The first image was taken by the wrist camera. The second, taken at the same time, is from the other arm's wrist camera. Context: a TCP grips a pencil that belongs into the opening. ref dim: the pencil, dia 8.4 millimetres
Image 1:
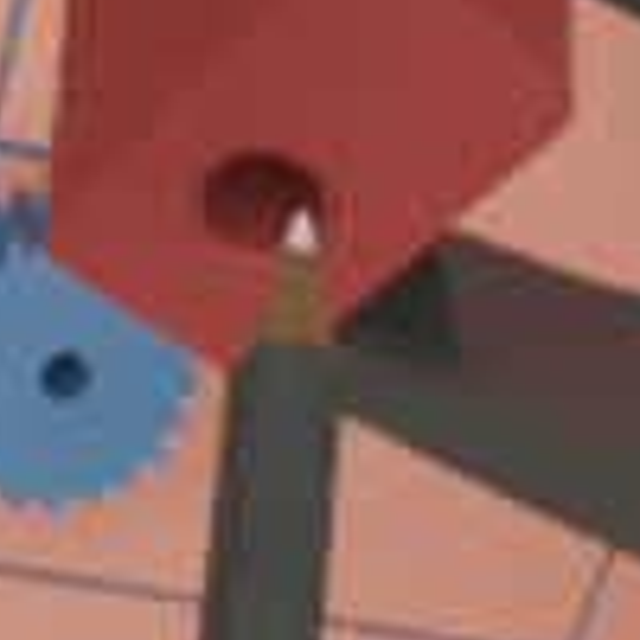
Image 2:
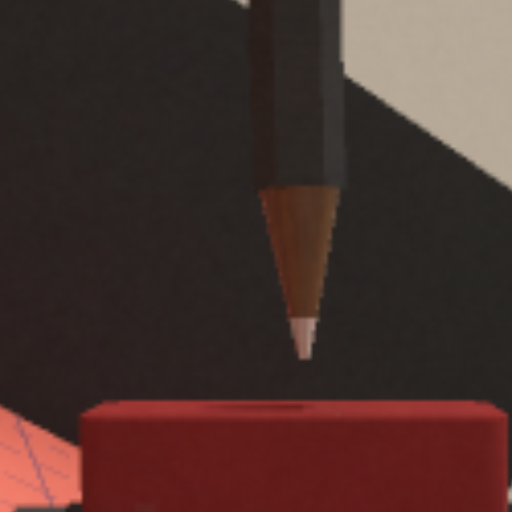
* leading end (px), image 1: [302, 219]
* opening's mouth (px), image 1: [261, 213]
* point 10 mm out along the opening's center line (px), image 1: [256, 317]
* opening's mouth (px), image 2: [251, 407]
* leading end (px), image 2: [304, 359]
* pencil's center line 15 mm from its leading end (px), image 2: [299, 189]
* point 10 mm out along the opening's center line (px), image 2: [250, 295]
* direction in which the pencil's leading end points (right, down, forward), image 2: [0.03, 0.99, 0.15]
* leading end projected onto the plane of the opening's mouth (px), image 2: [304, 407]
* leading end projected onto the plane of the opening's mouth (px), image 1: [303, 174]
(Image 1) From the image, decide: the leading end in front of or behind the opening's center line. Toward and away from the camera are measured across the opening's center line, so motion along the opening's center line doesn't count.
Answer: in front
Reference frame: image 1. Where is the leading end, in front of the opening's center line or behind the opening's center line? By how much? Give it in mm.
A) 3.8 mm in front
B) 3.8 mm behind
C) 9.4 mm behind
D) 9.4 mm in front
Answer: A
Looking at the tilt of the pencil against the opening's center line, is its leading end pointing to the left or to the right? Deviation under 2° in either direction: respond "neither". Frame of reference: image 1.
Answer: right
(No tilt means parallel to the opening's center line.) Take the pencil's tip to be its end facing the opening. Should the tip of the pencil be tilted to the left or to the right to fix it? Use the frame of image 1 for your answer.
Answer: The tip should be tilted to the left.
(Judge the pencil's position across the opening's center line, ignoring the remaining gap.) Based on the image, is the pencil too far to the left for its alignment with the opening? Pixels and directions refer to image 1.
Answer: No
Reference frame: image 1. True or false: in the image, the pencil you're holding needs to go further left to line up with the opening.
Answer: True
